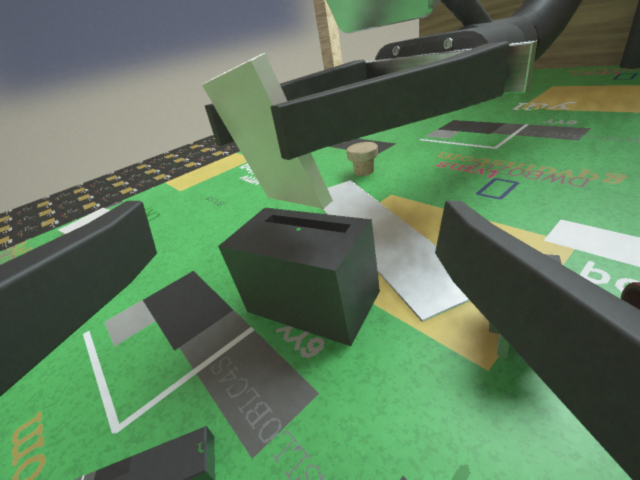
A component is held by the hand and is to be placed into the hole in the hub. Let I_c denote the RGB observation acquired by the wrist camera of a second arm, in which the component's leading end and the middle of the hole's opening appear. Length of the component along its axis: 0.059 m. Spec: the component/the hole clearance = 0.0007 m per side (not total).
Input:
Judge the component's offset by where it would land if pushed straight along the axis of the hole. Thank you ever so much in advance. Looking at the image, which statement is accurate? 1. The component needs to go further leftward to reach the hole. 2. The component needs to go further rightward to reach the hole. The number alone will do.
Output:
2

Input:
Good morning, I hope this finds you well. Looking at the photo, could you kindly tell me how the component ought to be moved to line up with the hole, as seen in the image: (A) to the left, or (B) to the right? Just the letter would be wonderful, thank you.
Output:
B

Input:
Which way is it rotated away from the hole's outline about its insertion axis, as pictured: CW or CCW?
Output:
CW

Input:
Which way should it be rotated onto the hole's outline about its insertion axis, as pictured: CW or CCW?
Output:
CCW

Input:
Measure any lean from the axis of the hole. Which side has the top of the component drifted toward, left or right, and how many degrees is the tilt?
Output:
Left, 13°

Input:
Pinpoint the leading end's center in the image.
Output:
(296, 199)

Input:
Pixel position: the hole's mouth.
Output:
(305, 222)

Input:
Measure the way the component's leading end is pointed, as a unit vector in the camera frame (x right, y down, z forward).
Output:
[0.40, 0.76, 0.52]

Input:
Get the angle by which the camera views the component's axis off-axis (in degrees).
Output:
67°

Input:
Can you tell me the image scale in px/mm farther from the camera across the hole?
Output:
1.0

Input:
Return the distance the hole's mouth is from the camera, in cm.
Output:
16.3 cm

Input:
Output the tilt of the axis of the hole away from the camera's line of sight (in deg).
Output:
60°

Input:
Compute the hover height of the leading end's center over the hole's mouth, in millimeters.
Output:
14.9 mm
